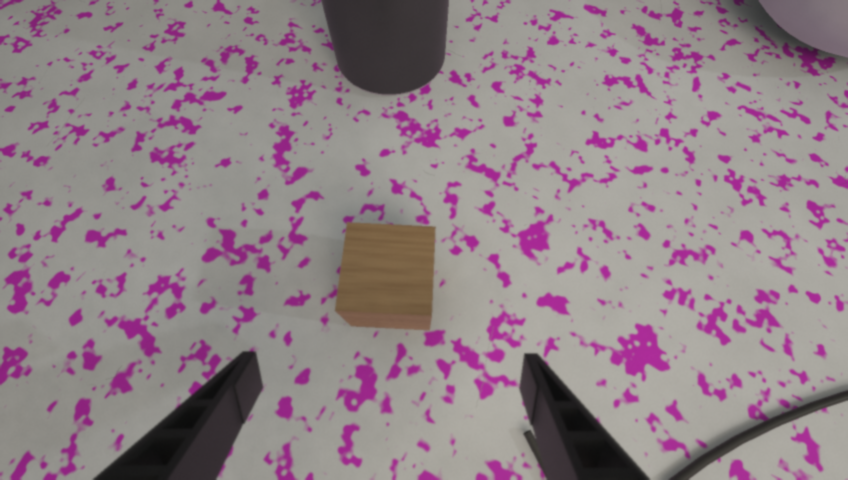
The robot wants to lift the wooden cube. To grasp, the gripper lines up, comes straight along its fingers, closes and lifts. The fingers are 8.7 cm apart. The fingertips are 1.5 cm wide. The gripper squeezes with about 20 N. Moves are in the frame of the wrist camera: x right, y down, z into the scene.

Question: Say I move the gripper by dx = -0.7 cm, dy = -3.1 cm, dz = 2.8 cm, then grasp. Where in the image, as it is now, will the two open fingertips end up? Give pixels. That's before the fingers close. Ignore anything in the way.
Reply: [271, 268] and [486, 270]

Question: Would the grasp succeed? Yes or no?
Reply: No

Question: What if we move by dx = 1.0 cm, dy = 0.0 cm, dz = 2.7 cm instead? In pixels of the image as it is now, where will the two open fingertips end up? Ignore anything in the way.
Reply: [314, 346] and [529, 348]

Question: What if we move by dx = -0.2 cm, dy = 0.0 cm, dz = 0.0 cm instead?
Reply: [253, 369] and [514, 371]
